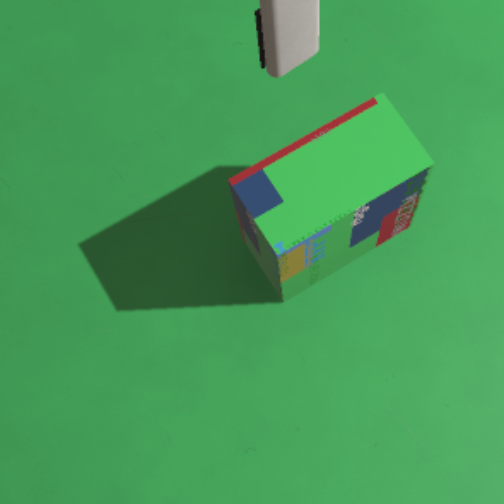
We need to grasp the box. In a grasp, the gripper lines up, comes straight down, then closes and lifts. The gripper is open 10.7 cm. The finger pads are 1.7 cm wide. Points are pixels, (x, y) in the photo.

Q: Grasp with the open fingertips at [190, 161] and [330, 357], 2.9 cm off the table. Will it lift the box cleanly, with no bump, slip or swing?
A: Yes.
